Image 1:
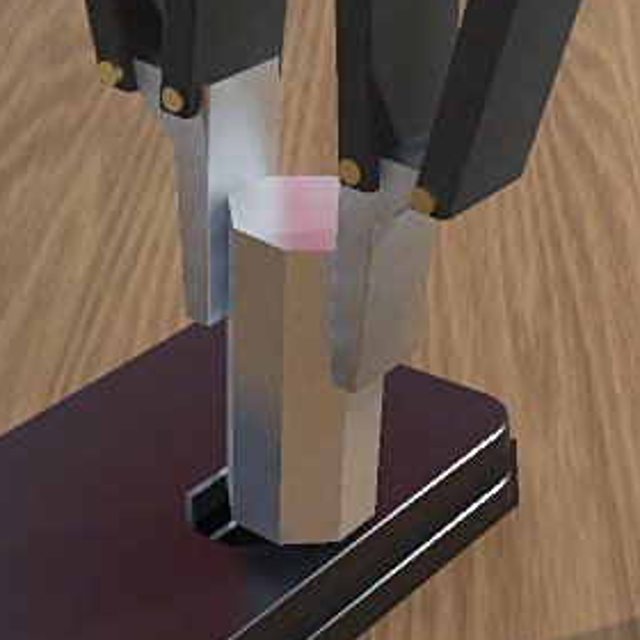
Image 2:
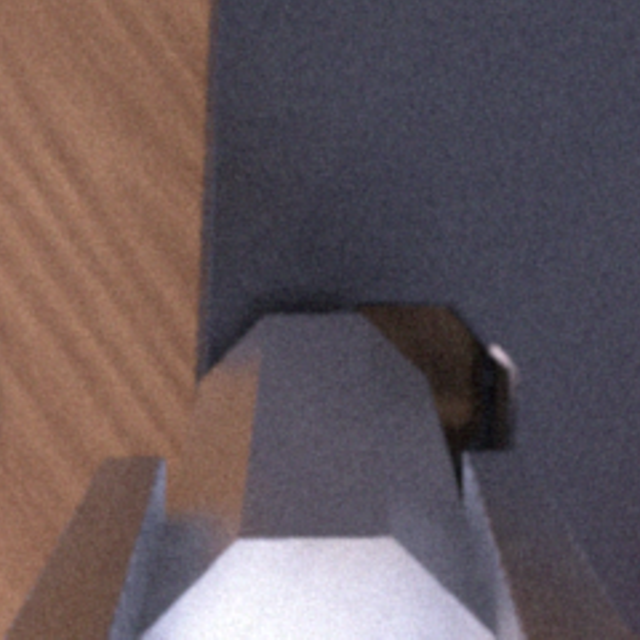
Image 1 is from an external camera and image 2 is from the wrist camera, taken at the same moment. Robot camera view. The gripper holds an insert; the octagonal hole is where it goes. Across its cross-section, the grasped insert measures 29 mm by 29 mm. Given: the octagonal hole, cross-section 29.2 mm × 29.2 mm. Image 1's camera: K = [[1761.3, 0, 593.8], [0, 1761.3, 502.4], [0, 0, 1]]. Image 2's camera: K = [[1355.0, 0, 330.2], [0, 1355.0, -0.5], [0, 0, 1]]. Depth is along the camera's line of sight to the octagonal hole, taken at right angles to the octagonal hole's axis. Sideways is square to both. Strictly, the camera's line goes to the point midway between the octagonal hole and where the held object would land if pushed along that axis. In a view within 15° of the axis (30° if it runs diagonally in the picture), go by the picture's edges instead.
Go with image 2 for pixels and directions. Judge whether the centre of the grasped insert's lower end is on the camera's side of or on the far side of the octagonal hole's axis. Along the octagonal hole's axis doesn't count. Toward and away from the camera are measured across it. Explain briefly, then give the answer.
Image 2: leading end at [314, 426], octagonal hole at [403, 418]
Image 1: leading end at [301, 500], octagonal hole at [260, 501]
Let g be the gap along the axis, d the offset away from image 2's camera, and s the offset to the right in image 2
s ≈ -10.6 mm
In image 2 it looks -5.8 mm out along the axis: 0.33 g + 0.94 d + 0.08 s = -5.8
In image 1 it looks -0.9 mm out along the axis: 0.83 g + 0.54 d + 0.15 s = -0.9
Solving: g = 5.5 mm, d = -7.2 mm
Final answer: Camera's side
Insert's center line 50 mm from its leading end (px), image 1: [307, 290]
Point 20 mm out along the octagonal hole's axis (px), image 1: [248, 422]
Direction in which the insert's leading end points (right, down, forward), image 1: [-0.12, 0.80, 0.59]
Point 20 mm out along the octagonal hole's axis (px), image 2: [437, 466]
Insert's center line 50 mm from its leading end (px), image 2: [315, 616]
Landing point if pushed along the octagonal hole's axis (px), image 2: [308, 414]
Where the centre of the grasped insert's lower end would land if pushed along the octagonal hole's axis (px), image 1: [304, 522]
